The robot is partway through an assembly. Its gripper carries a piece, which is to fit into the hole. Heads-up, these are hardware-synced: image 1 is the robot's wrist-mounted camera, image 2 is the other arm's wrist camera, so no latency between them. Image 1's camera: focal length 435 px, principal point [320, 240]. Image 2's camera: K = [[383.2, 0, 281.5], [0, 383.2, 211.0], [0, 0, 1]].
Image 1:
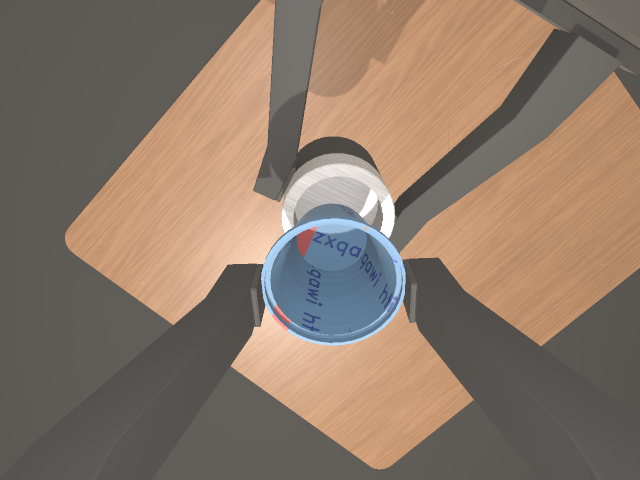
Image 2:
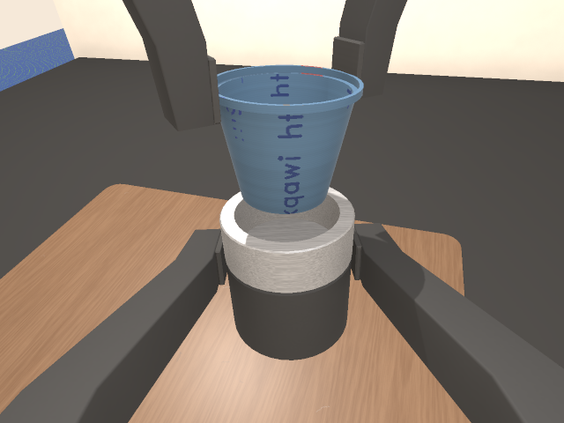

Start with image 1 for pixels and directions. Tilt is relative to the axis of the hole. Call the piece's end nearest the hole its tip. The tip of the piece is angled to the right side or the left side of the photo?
It is angled to the right side.

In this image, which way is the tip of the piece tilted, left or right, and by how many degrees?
Right, 1.6 degrees
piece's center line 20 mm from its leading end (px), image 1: [332, 264]
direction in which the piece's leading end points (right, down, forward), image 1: [0.01, -0.41, 0.91]
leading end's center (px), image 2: [284, 190]

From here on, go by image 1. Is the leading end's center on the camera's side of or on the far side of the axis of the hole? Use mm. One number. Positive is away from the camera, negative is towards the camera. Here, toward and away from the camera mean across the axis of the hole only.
5.8
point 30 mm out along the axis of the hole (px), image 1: [344, 258]
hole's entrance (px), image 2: [286, 210]
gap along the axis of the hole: 3.2 mm
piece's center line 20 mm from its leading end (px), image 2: [284, 130]
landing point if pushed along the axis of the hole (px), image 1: [331, 235]
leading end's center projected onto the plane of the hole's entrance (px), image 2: [284, 199]
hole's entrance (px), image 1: [338, 219]

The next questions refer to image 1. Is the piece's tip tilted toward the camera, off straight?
No.

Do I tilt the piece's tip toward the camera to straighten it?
Yes.

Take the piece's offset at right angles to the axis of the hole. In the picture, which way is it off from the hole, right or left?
left
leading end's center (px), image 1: [331, 239]
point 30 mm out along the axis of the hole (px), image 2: [283, 114]
